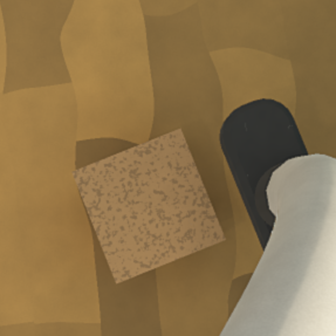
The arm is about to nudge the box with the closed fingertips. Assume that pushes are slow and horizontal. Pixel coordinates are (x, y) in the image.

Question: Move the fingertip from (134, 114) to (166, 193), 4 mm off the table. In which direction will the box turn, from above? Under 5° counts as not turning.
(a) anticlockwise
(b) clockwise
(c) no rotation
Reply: b
